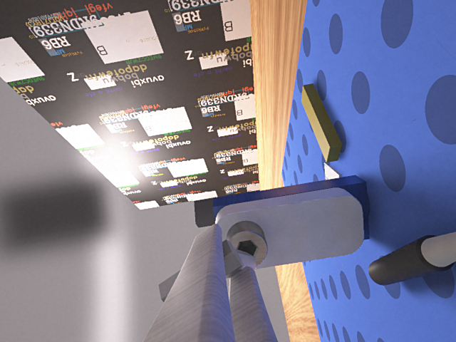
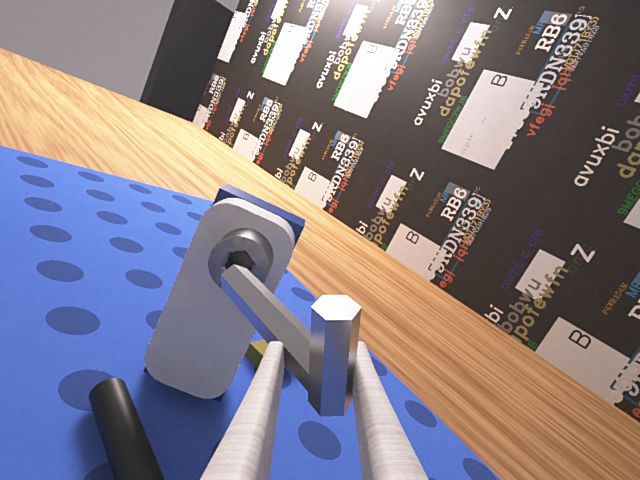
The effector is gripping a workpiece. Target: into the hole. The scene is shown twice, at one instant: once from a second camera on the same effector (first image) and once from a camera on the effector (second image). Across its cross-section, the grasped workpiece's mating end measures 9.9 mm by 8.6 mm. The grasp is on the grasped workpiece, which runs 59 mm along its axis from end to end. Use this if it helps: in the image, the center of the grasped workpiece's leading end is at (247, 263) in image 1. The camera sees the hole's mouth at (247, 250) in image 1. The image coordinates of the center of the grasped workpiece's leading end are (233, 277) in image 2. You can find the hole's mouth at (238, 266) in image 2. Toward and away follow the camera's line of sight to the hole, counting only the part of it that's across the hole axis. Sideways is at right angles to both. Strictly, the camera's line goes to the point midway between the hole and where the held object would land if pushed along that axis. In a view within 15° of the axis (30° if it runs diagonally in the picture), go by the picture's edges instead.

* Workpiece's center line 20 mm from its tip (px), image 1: (240, 262)
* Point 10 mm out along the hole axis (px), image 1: (248, 260)
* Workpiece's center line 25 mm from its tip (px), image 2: (269, 316)
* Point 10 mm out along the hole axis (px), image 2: (232, 275)
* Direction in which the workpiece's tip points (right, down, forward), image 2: [-0.55, -0.34, 0.76]
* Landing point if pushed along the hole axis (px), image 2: (241, 265)
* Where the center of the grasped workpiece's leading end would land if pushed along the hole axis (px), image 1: (245, 249)

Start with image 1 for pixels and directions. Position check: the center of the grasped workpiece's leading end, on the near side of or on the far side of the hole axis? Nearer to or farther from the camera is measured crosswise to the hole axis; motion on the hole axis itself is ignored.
Near side

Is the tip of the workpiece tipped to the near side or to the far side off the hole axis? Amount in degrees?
34° to the far side

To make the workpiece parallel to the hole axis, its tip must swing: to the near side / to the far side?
Near side

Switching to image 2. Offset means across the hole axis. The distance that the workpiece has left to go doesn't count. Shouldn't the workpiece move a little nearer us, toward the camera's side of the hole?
No
